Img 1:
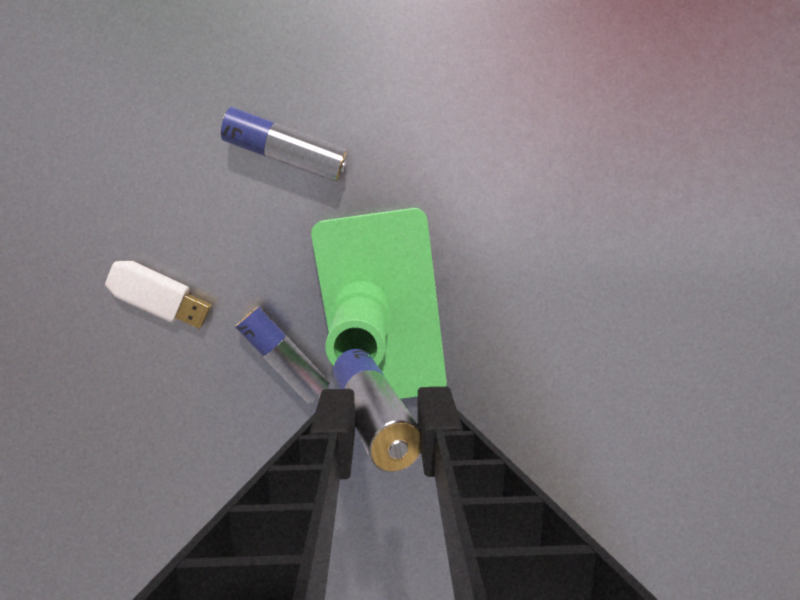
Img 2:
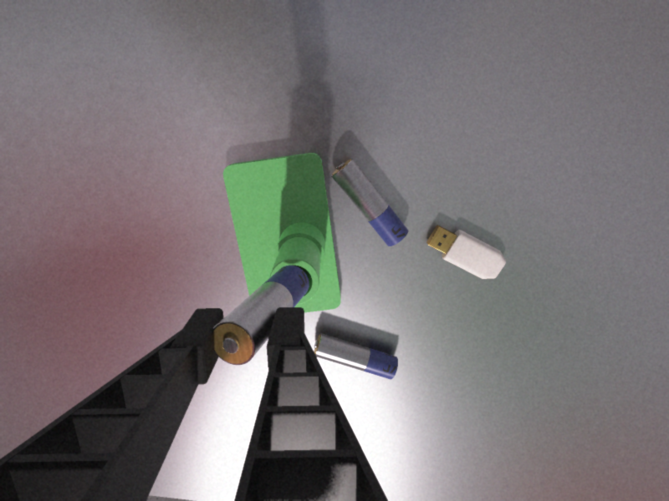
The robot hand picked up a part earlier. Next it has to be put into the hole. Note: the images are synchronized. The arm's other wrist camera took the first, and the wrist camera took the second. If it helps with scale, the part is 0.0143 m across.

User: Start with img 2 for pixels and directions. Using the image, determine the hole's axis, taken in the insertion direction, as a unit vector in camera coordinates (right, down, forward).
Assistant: [-0.01, -0.31, 0.95]

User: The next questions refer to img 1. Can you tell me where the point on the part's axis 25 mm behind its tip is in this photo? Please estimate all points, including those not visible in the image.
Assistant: [372, 401]

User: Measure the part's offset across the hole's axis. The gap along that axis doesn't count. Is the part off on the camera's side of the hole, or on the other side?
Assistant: the other side

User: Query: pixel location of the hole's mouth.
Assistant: [355, 348]

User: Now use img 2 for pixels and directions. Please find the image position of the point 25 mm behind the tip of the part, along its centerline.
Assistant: [267, 307]

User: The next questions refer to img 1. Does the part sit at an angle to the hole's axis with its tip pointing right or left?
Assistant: left

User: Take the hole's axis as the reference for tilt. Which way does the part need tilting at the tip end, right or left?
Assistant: Right

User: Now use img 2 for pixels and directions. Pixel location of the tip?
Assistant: [292, 281]

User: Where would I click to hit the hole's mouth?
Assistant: [294, 282]

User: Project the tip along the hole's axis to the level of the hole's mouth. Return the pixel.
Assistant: [294, 273]

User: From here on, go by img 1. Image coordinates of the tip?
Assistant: [353, 368]

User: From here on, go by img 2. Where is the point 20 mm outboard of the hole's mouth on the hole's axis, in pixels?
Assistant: [289, 302]

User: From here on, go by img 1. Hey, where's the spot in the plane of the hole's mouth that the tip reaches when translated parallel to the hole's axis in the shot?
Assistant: [355, 358]

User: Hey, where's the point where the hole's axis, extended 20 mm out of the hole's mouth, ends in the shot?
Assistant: [352, 370]

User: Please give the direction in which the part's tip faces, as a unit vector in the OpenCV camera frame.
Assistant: [-0.30, -0.25, 0.92]
